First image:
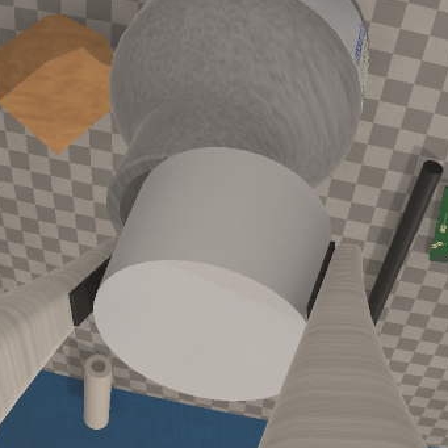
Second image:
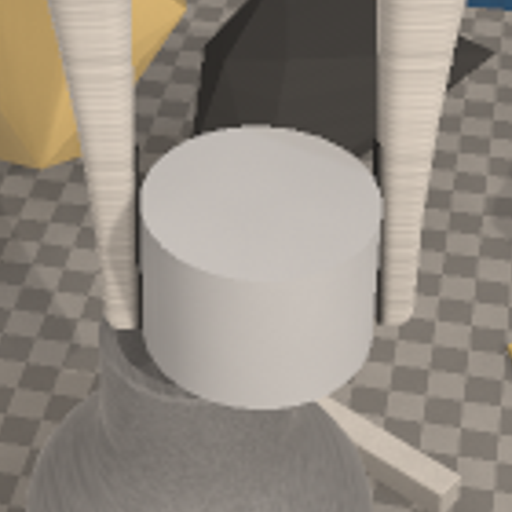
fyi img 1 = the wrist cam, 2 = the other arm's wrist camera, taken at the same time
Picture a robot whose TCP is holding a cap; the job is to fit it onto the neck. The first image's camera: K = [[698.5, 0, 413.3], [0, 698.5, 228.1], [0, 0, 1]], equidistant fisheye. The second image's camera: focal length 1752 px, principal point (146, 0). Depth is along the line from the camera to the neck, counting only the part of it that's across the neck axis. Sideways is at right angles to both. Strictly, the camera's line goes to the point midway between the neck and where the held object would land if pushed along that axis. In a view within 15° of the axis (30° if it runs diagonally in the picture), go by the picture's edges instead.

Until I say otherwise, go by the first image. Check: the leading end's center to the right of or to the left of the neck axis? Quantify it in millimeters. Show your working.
Leading end at (233, 225), neck at (185, 223)
Gap along the axis ≈ 0.3 mm
Pushed straight on, it lands at (233, 224)
Its miss has a component of 46.5 px to the right
Scale that way ≈ 4.82 px/mm
Offset = 46.5 / 4.82 = 9.6 mm
Answer: 9.6 mm right
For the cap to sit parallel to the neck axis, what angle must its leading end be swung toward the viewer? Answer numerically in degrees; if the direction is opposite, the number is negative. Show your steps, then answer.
Leading end at (233, 225)
20 mm back along its center line: (212, 301)
If it were straight, that would be at (211, 300)
The difference has a component of 0.3 px away from the viewer
At about 3.32 px/mm, that's 0.3 / 3.32 = 0.1 mm
Its back end leans asin(0.1 / 20) = 0° that way
Answer: 0
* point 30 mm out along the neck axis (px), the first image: (145, 338)
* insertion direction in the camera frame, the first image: [0.02, -0.69, 0.72]
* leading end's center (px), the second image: (257, 325)
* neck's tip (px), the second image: (198, 328)
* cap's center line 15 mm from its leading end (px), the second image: (259, 261)
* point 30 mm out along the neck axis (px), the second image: (197, 196)
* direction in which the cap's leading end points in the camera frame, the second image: [0.01, 0.84, 0.54]
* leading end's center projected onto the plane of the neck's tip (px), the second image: (257, 327)
